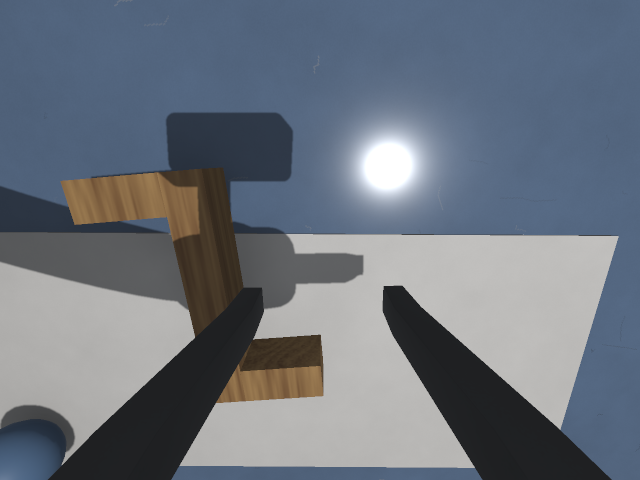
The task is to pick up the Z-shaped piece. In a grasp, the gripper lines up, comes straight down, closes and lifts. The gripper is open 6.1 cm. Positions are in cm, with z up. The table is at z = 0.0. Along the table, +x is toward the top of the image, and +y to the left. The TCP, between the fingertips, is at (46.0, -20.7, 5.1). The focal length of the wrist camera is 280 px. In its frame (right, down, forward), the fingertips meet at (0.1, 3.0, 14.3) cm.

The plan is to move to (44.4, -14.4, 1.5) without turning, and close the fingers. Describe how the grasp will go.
It's held firmly, and lifts cleanly.

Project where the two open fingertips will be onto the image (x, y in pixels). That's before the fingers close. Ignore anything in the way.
(177, 296) and (271, 295)
